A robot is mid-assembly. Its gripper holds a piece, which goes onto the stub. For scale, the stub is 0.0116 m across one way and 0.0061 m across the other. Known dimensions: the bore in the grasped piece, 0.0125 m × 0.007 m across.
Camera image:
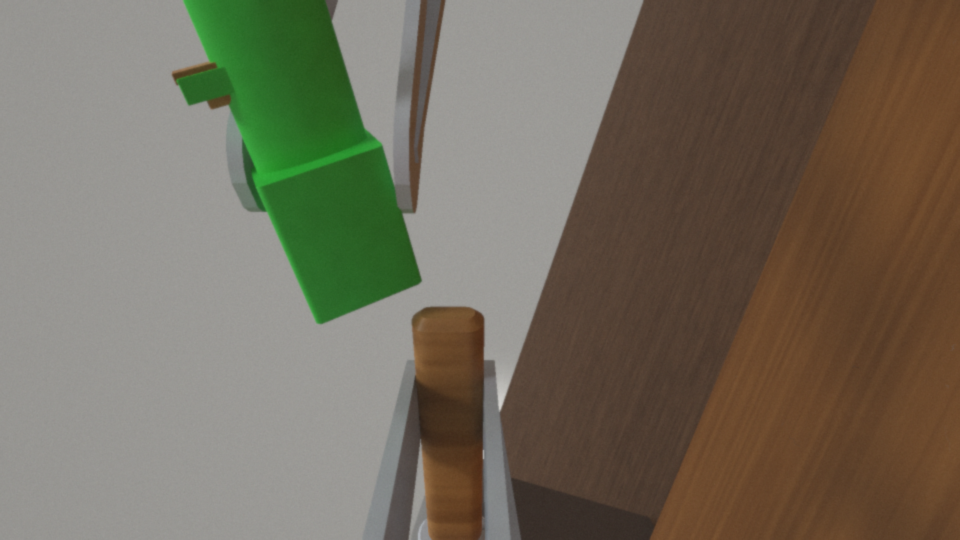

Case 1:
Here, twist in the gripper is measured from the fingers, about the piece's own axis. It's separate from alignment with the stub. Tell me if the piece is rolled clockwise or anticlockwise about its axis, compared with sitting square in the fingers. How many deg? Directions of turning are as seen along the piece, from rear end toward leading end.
24.1 deg anticlockwise
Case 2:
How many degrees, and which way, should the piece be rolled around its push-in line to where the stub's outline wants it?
24.7° clockwise.
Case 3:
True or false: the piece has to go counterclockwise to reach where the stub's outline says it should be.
False.
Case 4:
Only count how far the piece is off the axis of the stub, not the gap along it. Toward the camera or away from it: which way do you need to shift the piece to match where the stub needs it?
Toward
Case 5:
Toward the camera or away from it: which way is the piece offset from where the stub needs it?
Away
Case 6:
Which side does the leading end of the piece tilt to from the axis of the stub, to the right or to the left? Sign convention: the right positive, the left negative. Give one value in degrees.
10.6
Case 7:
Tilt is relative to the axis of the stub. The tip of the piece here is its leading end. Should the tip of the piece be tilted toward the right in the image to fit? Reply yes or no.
no
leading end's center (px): (362, 287)
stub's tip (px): (447, 312)
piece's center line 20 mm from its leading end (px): (319, 168)
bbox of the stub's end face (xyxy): [420, 306, 474, 318]
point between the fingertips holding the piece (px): (324, 196)
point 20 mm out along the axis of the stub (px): (443, 196)
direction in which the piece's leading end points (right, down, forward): [0.19, 0.82, 0.55]
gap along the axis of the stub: 4 mm
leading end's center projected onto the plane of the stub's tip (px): (365, 308)
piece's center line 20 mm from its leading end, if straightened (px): (346, 165)
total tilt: 10.7 deg
